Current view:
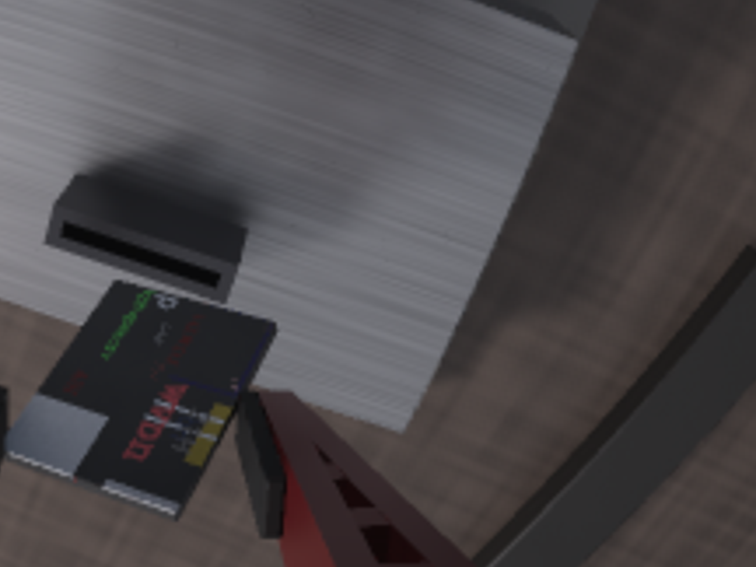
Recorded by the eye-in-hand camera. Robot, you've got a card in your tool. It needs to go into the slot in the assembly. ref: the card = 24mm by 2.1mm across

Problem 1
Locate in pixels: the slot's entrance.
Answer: (140, 254)

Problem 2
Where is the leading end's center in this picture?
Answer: (194, 304)

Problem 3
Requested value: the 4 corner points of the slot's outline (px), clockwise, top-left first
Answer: (63, 221), (221, 273), (216, 288), (59, 236)

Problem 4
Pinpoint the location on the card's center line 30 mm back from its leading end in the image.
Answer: (91, 472)

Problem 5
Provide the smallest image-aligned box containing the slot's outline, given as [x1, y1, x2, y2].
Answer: [59, 221, 221, 288]

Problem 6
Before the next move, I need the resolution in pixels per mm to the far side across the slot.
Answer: 6.0

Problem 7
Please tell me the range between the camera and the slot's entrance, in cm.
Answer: 14.8 cm

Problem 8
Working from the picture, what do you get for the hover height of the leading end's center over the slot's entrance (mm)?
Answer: 12 mm

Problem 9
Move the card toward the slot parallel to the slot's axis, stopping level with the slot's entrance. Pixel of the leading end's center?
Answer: (206, 266)

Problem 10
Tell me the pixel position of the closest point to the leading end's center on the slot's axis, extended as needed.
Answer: (123, 291)

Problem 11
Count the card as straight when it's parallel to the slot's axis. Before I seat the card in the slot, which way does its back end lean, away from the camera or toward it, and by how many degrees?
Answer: Away from the camera, by 22 degrees.

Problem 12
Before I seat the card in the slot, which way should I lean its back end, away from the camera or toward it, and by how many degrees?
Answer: Toward the camera, by 22 degrees.

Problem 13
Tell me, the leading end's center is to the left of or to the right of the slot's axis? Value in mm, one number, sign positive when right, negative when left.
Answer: +10

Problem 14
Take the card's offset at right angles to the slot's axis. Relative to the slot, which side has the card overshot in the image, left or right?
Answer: Right

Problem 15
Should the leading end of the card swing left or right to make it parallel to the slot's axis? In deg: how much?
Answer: Left, 9°

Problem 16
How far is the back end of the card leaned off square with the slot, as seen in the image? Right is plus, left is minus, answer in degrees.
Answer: -9°

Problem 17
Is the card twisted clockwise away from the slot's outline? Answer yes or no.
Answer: No

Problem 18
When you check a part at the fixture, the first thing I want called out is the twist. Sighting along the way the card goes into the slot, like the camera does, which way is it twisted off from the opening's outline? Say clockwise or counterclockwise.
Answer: counterclockwise
